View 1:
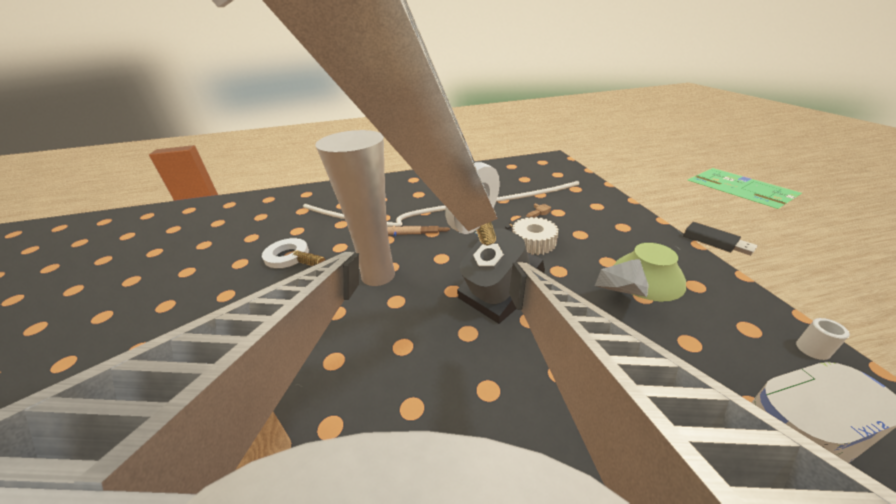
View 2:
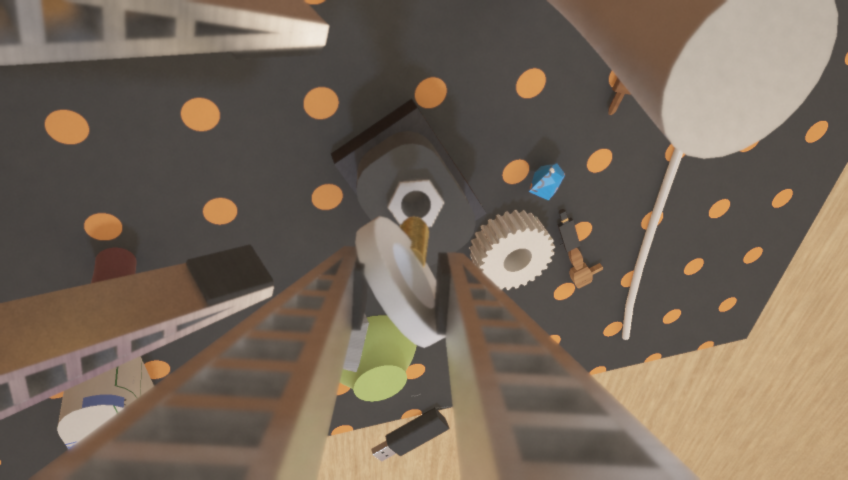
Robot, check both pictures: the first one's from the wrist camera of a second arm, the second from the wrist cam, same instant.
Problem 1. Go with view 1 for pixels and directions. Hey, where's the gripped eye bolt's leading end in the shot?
(488, 239)
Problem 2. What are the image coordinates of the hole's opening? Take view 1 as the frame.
(487, 254)
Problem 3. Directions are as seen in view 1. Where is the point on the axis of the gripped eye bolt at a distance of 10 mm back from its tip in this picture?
(485, 230)
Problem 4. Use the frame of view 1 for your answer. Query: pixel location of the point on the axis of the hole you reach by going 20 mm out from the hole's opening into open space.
(480, 235)
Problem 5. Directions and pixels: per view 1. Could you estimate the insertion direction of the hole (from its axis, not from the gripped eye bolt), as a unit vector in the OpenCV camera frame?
[0.32, 0.59, 0.75]
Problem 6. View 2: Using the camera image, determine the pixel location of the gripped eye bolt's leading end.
(414, 230)
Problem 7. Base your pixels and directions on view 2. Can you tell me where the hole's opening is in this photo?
(416, 205)
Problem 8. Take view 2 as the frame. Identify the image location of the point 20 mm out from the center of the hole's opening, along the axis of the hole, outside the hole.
(420, 223)
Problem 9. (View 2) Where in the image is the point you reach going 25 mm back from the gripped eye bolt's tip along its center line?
(409, 258)
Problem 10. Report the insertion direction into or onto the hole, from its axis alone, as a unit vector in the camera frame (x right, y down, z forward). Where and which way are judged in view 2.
[-0.09, -0.36, 0.93]
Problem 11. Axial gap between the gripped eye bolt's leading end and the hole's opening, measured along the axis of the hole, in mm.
15.9 mm
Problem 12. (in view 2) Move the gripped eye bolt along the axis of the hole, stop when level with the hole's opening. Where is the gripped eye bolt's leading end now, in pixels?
(410, 214)
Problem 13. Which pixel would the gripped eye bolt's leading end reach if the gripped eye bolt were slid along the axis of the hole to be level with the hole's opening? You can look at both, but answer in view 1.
(494, 254)
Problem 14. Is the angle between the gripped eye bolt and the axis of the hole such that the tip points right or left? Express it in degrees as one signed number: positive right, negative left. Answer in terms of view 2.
7.5
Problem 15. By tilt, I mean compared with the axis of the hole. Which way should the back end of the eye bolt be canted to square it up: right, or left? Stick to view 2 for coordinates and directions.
It should be canted right.
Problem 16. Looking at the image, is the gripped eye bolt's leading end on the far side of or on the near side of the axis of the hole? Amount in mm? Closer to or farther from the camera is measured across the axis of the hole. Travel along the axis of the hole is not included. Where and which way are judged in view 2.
3.1 mm to the far side
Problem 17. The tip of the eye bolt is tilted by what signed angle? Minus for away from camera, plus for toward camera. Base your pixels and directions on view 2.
-2.0°
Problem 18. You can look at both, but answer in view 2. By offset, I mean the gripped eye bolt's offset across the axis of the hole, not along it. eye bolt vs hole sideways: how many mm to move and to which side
2.6 mm, right
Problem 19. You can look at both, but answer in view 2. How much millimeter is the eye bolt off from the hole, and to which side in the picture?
2.6 mm to the left
